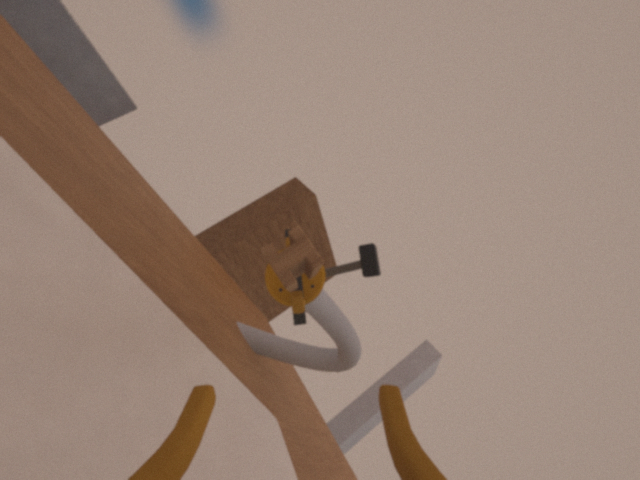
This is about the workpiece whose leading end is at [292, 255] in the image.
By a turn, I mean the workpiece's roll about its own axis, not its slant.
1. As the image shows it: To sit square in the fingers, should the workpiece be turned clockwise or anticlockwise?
Clockwise
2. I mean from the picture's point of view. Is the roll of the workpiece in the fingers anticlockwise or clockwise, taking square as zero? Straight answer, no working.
Anticlockwise
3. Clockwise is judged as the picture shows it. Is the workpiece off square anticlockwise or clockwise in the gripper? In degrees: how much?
Anticlockwise, 28°
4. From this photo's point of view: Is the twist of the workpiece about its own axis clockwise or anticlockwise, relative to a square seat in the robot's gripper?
Anticlockwise
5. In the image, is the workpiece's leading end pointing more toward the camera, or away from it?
Toward
